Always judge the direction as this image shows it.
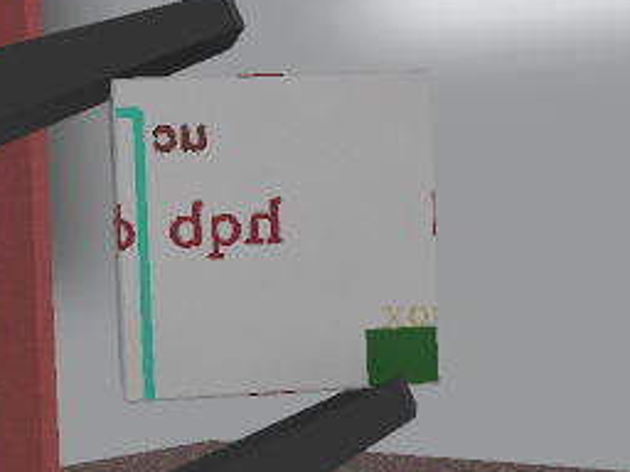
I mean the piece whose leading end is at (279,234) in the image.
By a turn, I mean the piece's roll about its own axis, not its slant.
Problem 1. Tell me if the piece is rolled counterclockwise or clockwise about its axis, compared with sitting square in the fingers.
clockwise
